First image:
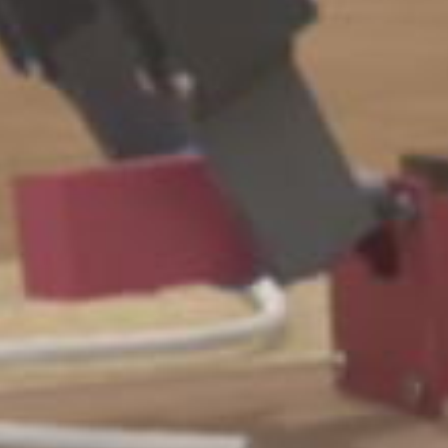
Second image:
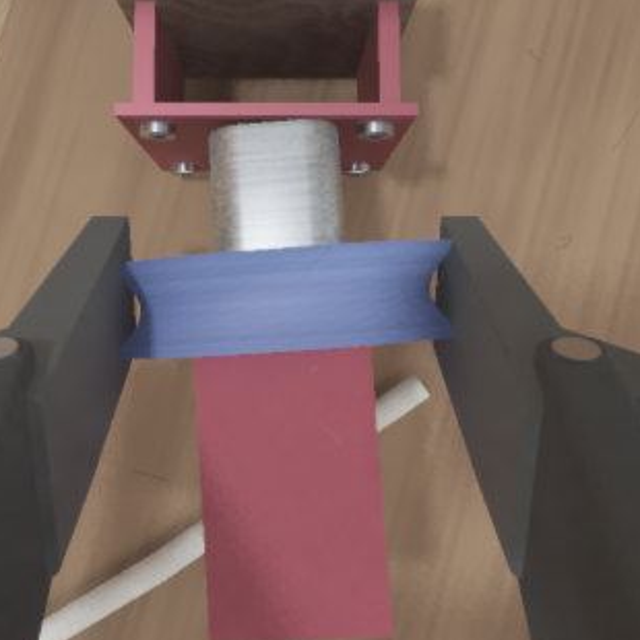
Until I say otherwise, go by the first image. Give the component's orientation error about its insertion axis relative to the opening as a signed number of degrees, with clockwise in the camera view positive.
-4°

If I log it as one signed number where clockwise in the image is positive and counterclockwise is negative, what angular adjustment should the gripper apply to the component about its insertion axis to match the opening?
4°

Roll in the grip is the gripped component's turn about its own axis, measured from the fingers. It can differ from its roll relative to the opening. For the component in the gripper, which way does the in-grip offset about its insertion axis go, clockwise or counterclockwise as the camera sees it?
counterclockwise

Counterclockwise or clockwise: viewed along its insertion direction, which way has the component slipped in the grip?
It has slipped counterclockwise in the grip.

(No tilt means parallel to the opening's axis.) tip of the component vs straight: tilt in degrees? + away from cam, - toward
+4°

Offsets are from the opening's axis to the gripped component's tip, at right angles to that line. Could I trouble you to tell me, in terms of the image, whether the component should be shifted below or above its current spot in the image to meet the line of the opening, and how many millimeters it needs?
Below, 11.3 mm

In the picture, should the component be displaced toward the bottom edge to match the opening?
Yes

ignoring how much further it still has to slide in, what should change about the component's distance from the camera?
make it farther
